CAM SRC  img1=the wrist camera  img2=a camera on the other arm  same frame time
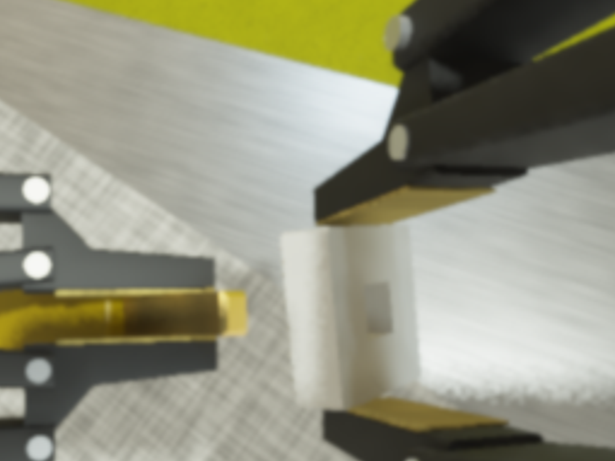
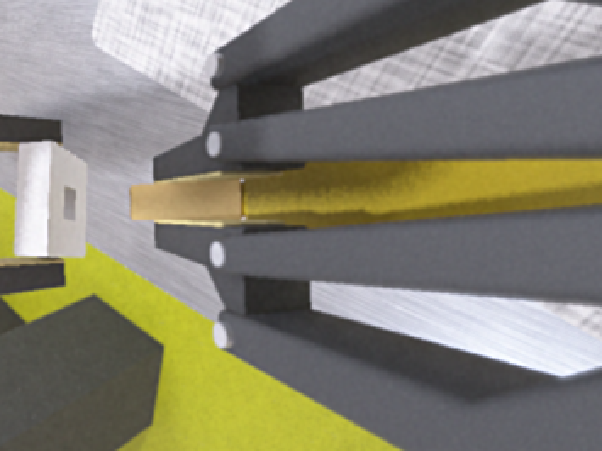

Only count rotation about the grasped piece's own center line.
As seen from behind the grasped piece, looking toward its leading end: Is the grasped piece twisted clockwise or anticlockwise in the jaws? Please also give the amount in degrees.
anticlockwise, 6°

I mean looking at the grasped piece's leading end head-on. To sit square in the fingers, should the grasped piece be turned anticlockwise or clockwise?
anticlockwise
